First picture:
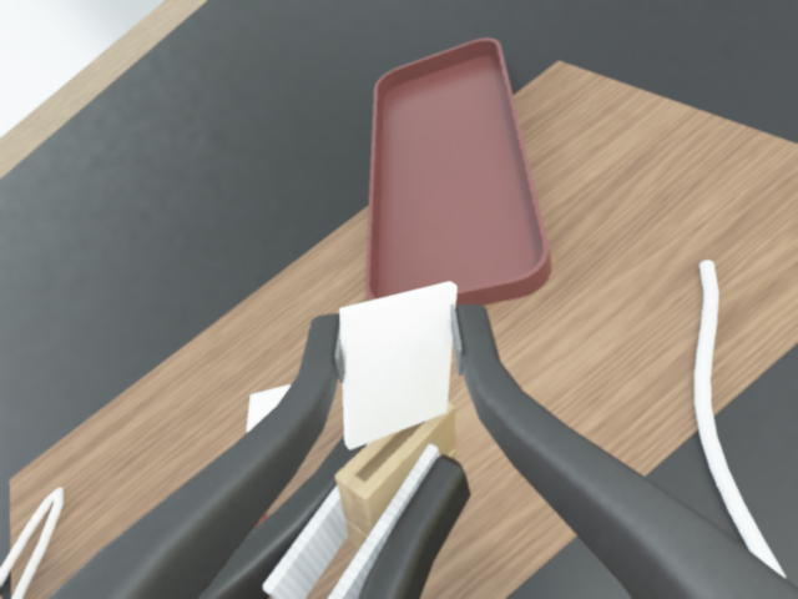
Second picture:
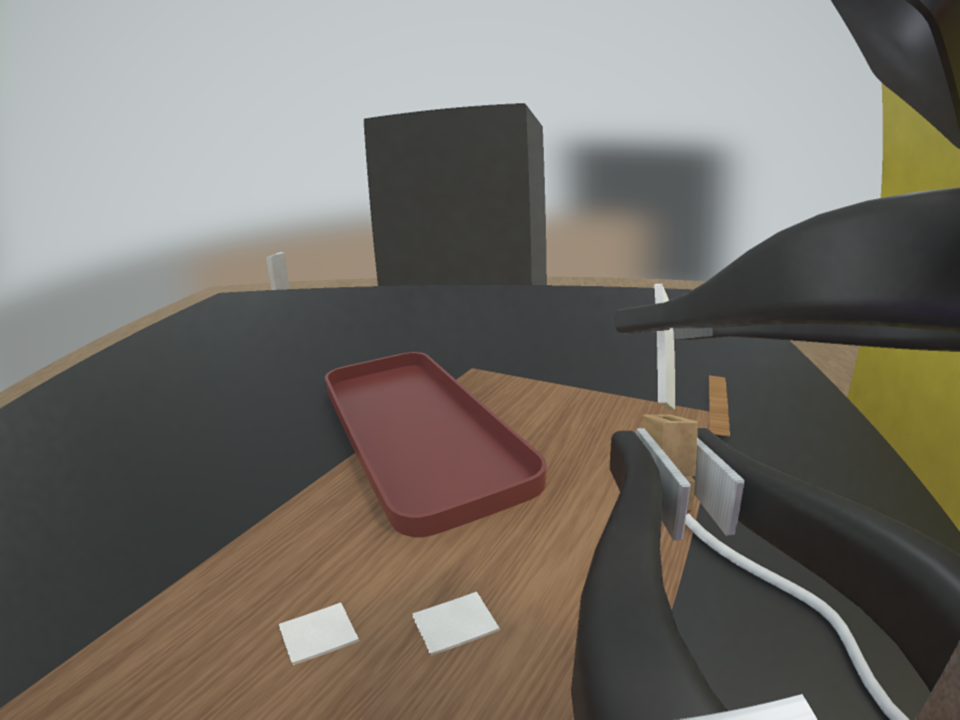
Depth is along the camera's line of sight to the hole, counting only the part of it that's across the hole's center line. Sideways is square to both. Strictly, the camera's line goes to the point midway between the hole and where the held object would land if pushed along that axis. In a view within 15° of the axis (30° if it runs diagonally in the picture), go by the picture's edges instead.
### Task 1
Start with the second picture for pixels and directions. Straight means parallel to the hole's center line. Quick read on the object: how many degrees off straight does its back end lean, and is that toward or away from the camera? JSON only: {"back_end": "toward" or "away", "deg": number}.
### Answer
{"back_end": "away", "deg": 7.9}
